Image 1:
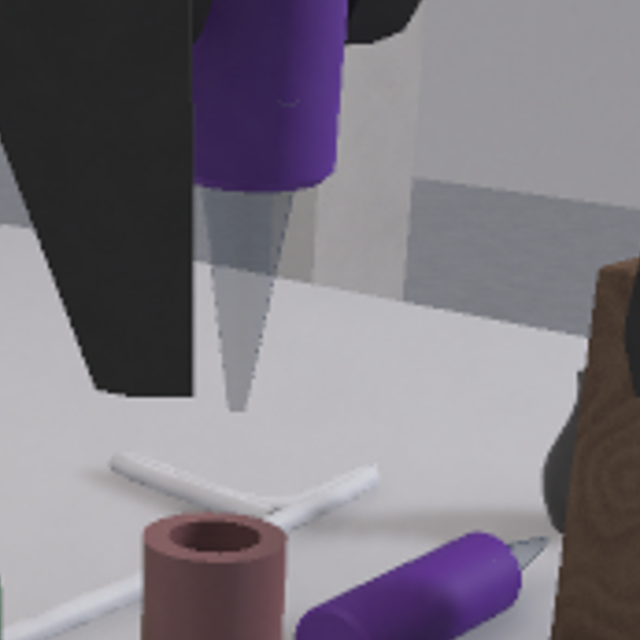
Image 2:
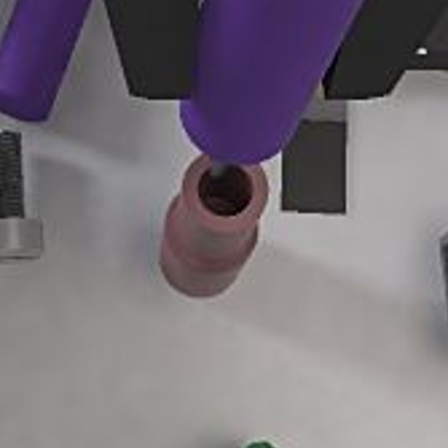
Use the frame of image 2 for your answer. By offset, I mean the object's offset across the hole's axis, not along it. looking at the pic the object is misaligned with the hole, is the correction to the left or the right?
to the right
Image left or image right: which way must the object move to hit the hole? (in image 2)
Image right
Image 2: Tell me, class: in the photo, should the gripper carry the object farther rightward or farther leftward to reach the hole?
It should carry it farther rightward.
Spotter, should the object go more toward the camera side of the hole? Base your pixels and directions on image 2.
No
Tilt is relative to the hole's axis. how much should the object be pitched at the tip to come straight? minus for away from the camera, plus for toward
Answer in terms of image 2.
-5°
